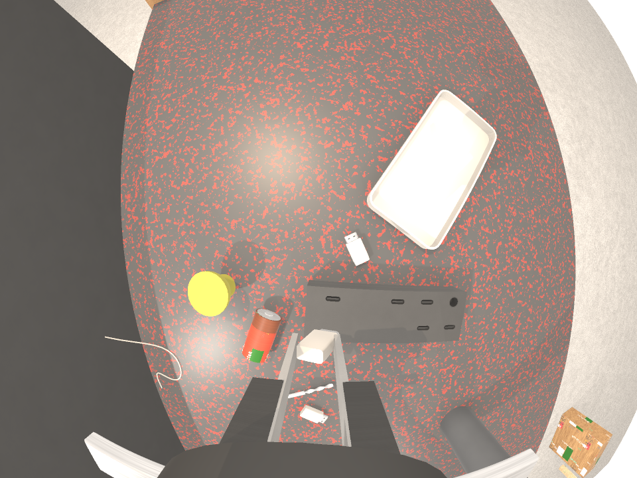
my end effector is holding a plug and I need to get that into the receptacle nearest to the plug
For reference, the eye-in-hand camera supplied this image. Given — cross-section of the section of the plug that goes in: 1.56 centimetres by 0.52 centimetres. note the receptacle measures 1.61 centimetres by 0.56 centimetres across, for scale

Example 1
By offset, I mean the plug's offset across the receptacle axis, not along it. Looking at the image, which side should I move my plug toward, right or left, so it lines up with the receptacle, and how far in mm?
Right, 7 mm
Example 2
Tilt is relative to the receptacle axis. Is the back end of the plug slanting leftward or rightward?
It slants leftward.
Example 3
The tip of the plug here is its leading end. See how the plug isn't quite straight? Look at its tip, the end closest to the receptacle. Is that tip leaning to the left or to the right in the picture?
Right
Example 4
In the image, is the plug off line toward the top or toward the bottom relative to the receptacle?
Toward the bottom
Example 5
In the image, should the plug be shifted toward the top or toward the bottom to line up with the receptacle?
Toward the top
